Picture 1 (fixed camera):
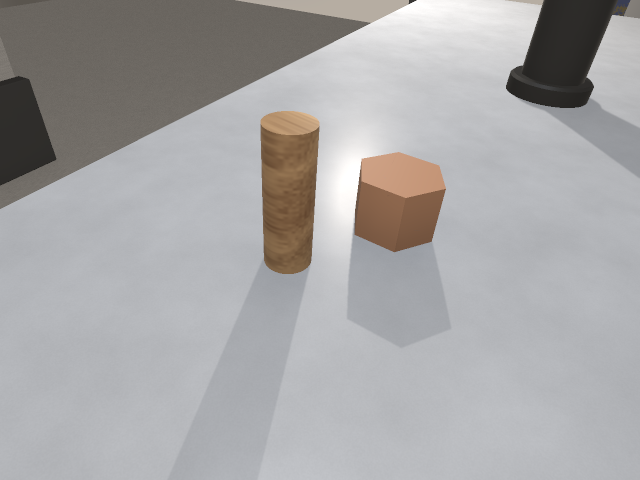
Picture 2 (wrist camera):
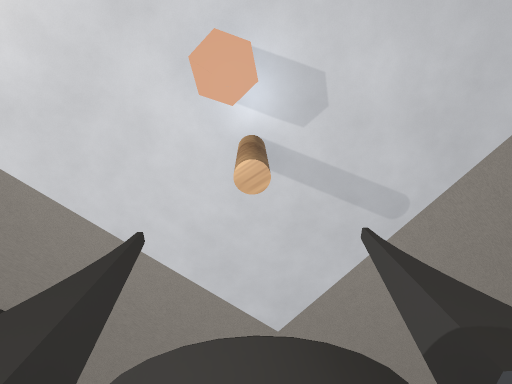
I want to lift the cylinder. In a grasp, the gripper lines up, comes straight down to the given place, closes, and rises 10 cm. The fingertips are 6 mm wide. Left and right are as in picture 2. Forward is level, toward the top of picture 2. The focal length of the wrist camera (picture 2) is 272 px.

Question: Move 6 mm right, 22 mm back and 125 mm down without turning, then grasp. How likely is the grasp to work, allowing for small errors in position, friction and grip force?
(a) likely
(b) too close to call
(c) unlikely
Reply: c

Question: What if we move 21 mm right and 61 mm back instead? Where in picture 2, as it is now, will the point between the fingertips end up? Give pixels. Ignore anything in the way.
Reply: (292, 329)

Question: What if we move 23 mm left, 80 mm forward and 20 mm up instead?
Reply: (166, 19)
